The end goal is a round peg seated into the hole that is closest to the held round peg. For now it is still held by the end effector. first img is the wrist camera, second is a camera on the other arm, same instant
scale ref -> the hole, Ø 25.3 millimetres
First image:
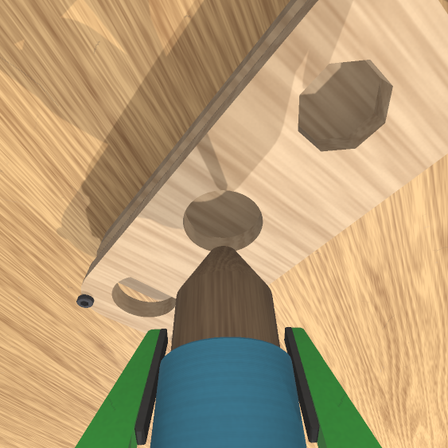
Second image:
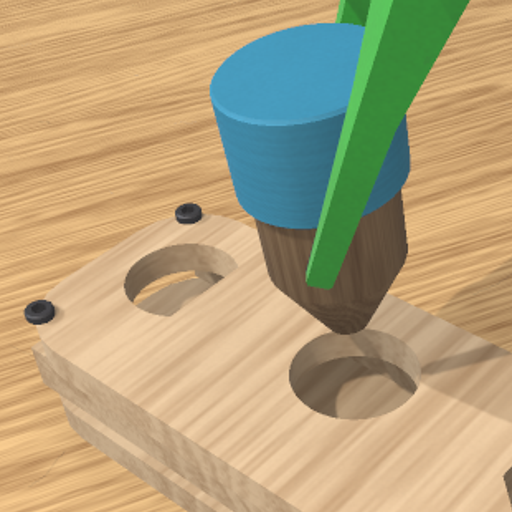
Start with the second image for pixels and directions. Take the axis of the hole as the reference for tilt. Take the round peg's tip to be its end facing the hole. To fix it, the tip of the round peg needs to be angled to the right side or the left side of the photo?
It needs to be angled to the left side.
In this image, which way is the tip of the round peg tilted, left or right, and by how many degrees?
Right, 6.5 degrees
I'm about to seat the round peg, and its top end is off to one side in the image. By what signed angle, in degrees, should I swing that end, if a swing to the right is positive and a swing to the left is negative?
6.5°
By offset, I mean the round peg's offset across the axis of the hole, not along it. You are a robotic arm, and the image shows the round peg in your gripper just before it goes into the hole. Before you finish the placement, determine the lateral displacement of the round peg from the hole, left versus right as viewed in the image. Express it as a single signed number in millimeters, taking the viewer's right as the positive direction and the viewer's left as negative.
-1 mm
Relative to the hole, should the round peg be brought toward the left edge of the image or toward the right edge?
It should be brought toward the right edge.
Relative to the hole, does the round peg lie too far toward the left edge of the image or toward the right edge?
It lies too far toward the left edge.
